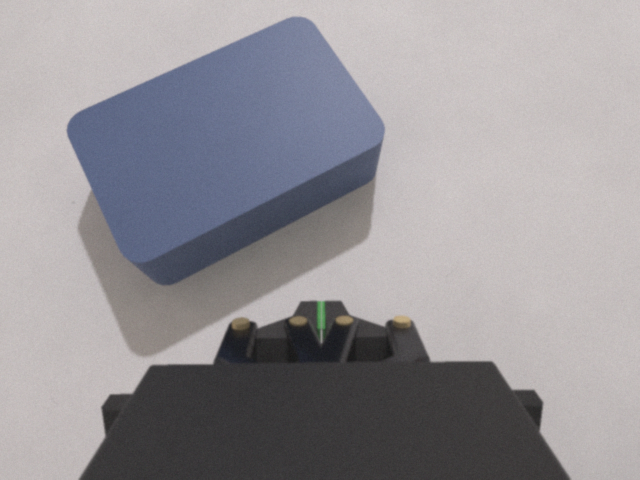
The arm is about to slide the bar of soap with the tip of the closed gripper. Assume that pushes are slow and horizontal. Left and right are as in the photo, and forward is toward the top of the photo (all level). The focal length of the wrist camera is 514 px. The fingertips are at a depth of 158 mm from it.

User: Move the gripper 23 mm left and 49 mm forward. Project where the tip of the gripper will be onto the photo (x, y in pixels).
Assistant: [255, 184]

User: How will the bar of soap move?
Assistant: It slides along with almost no turn.

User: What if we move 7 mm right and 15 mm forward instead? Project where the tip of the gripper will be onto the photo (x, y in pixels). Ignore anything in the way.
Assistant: [344, 280]

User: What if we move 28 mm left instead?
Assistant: [229, 328]
